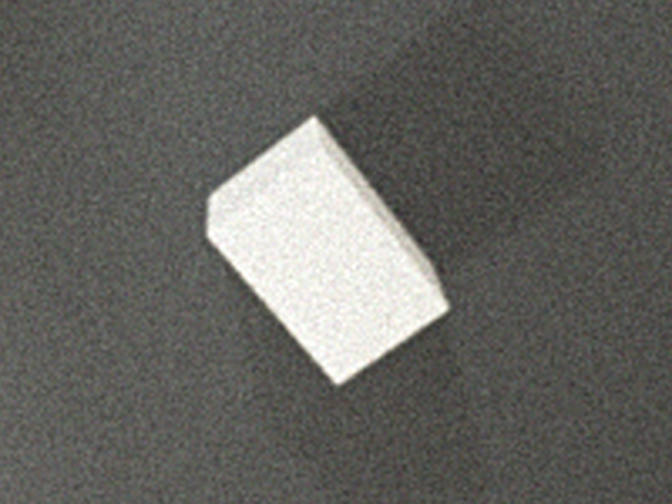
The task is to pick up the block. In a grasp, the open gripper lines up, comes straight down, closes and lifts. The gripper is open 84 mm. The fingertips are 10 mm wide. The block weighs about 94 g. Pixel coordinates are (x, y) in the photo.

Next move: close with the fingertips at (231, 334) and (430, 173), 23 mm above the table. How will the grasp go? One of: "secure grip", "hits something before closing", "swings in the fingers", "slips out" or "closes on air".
secure grip
